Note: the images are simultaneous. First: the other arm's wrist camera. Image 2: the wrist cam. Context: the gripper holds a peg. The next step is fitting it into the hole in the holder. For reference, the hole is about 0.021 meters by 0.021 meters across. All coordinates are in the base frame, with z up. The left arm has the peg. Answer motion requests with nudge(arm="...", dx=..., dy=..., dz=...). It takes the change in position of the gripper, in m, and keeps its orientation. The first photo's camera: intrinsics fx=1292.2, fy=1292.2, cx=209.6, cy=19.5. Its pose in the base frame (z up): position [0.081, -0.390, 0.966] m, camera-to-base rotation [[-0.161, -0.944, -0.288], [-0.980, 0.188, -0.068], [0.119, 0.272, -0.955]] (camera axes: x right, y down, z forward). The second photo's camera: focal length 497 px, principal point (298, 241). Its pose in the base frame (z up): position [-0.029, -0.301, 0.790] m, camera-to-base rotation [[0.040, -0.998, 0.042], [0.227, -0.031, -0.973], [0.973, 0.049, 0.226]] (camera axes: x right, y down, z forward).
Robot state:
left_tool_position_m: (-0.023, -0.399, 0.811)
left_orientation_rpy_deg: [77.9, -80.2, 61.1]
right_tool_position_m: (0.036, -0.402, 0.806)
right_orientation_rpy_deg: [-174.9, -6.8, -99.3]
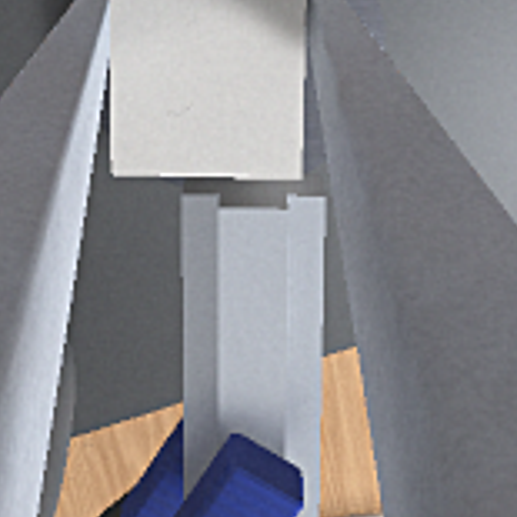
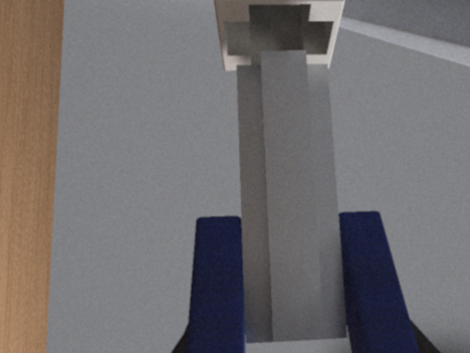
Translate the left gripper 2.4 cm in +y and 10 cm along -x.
nudge(arm="left", dx=-0.100, dy=0.024, dz=0.000)
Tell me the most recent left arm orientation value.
[77.9, -80.2, 61.1]
